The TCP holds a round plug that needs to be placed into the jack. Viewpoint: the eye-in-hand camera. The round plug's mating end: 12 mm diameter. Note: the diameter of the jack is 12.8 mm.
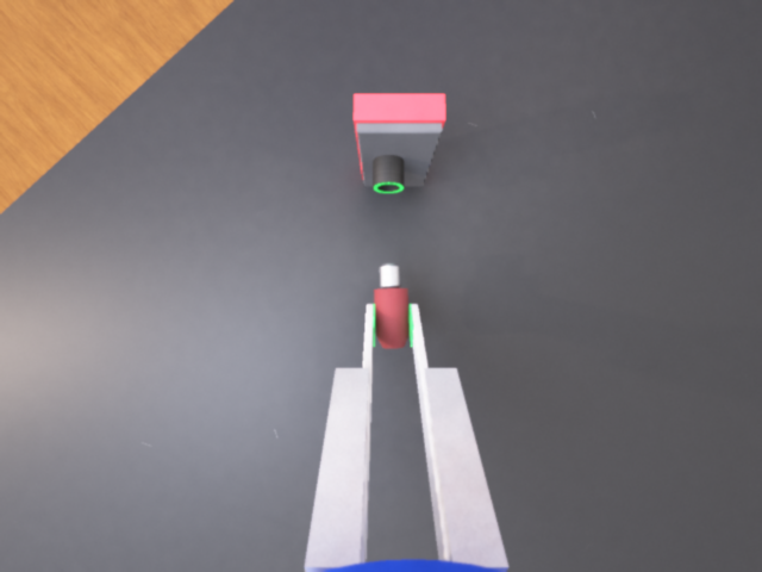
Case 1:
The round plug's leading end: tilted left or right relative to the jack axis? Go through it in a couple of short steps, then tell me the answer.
Leading end at x=389, y=264
30 mm back along its center line: x=392, y=317
If it were straight, that would be at x=389, y=317
The difference has a component of 2.3 px right
At about 1.79 px/mm, that's 2.3 / 1.79 = 1.3 mm
Its rear end leans asin(1.3 / 30) = 2° that way, so its leading end points left
So: Left
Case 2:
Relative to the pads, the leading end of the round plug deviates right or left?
Left
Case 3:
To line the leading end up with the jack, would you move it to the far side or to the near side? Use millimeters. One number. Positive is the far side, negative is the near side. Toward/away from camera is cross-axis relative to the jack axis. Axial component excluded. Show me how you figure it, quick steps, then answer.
Leading end at x=389, y=264, jack at x=388, y=188
Gap along the axis ≈ 41.7 mm
Pushed straight in, it lands at x=389, y=191
Its miss has a component of 3.3 px to the far side
Scale that way ≈ 0.61 px/mm
Offset = 3.3 / 0.61 = 5.4 mm
So: -5.4
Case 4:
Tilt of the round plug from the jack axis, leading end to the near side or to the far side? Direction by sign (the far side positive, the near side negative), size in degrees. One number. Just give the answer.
-2
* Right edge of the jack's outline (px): x=399, y=187
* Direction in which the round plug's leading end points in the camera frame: [-0.04, -1.00, 0.03]
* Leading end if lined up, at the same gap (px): x=388, y=262
